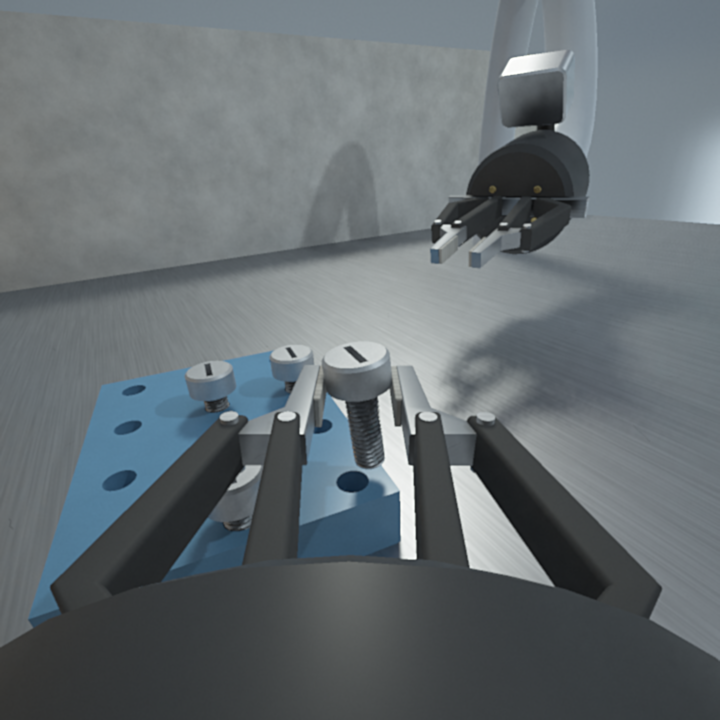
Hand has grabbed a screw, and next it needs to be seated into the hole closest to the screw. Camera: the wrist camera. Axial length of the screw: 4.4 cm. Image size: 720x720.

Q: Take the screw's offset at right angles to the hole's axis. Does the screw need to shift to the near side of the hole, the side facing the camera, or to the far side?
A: near
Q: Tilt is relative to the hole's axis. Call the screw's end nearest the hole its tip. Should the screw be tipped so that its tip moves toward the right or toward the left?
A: Its tip should move toward the left.
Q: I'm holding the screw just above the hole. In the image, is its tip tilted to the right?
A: Yes
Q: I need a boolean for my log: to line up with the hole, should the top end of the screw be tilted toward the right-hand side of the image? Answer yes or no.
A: yes
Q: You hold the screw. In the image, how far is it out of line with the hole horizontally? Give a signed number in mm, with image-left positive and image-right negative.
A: -7.1 mm
